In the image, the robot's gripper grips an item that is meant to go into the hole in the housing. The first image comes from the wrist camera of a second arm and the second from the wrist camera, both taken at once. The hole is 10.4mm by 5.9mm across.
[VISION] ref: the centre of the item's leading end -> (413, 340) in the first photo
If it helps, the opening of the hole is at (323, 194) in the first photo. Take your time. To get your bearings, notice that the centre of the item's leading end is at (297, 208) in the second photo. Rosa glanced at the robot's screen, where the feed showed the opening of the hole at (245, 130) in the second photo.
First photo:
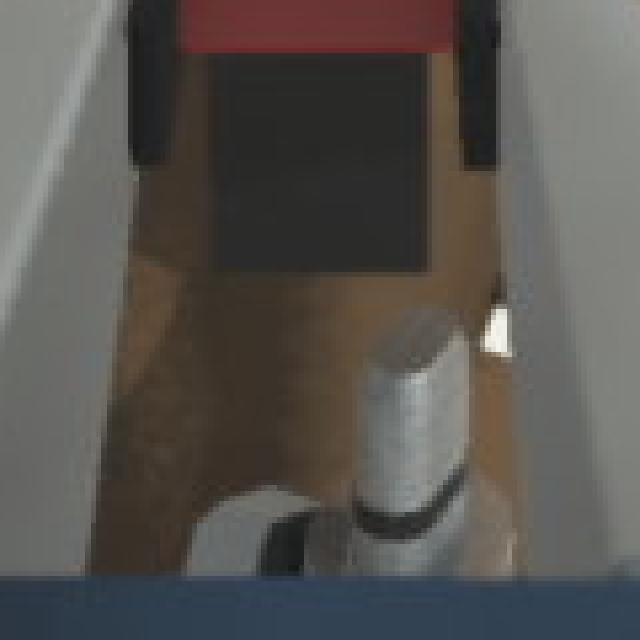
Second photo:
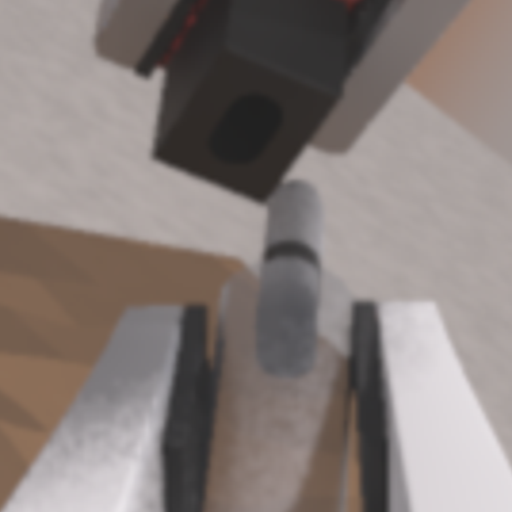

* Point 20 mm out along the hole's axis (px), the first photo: (326, 449)
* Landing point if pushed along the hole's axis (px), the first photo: (413, 207)

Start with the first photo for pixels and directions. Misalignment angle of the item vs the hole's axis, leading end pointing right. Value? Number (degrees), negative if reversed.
1

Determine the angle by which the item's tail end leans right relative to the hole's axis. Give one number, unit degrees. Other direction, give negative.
-1
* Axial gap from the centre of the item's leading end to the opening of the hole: 10.1 mm
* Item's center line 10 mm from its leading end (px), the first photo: (411, 466)

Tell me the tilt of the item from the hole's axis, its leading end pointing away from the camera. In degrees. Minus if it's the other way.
0
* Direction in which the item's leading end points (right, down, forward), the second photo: [0.06, -0.59, 0.81]

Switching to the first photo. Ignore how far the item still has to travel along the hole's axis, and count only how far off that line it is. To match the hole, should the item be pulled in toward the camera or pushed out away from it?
Pushed out

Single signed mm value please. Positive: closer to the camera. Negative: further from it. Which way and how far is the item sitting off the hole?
1.6
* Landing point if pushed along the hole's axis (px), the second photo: (302, 141)
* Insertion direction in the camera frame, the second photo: [0.05, -0.59, 0.80]

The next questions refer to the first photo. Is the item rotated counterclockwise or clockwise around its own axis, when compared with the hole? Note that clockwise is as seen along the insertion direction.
Counterclockwise
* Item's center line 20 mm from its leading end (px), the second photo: (284, 355)

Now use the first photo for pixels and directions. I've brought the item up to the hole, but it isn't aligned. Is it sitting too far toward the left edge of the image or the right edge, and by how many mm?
The right edge, 5.9 mm
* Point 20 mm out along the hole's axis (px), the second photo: (232, 266)

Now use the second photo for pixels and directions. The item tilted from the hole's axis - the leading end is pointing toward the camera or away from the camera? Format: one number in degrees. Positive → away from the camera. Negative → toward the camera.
0
